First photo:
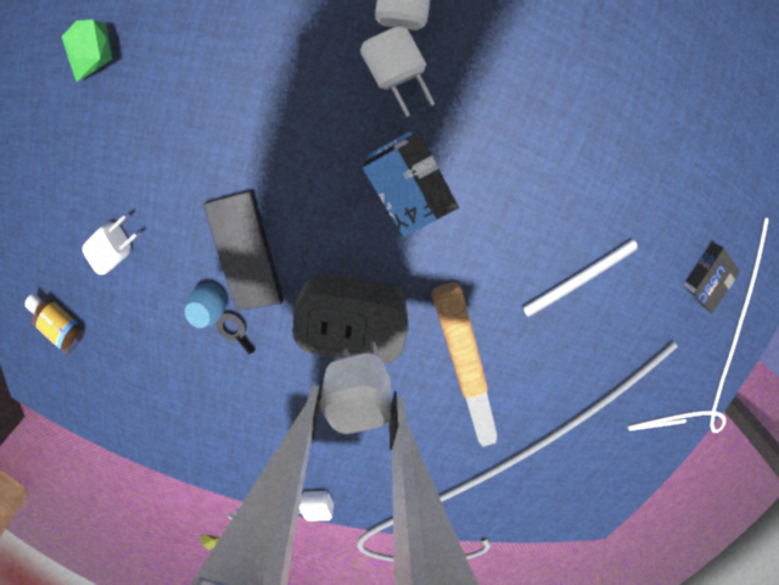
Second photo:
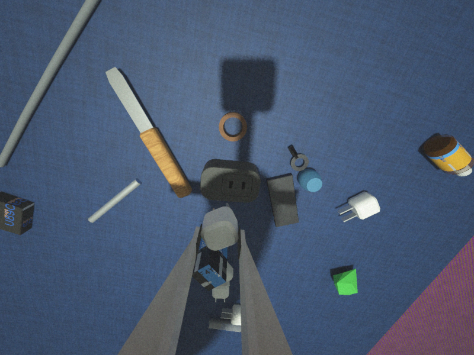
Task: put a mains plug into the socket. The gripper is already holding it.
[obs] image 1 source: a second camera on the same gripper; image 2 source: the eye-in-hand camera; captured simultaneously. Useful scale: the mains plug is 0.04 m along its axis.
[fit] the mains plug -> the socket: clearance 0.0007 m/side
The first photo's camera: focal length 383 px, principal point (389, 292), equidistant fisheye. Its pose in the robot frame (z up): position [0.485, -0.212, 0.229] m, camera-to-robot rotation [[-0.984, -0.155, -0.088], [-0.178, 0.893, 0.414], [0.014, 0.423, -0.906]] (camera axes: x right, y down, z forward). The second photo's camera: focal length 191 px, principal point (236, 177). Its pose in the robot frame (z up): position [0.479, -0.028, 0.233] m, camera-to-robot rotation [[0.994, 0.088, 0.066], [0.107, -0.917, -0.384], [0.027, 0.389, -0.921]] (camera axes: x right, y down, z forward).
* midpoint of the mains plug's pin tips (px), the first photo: (361, 350)
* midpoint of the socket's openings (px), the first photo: (336, 330)
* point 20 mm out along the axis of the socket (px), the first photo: (331, 352)
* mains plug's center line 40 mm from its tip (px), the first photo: (354, 415)
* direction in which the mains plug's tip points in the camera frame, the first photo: [0.00, -0.46, 0.89]
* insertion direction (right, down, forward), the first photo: [-0.01, -0.42, 0.91]
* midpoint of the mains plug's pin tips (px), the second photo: (221, 208)
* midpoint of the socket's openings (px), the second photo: (237, 185)
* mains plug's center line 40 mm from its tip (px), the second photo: (219, 238)
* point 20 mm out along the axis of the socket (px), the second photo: (237, 194)
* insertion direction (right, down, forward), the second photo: [-0.03, -0.39, 0.92]
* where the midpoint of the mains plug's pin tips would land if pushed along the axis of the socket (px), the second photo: (223, 193)
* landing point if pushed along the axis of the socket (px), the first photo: (364, 318)

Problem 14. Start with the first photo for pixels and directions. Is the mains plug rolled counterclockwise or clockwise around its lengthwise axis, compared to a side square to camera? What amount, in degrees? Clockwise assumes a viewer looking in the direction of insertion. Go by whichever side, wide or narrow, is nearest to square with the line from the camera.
counterclockwise, 26.0°

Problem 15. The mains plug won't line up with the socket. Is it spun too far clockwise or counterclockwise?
It's spun 29.1° too far counterclockwise.

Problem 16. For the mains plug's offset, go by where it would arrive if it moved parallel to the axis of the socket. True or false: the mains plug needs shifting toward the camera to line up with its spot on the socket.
False

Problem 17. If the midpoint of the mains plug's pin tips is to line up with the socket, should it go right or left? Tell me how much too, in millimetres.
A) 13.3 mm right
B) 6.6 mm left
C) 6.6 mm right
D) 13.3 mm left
D

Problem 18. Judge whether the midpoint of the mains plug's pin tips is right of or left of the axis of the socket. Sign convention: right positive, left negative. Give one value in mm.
13.3

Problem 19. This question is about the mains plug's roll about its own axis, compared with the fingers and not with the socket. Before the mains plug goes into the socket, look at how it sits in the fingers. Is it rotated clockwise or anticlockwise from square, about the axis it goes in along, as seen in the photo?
It's rotated anticlockwise from square.

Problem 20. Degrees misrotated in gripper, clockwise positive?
-29.1°
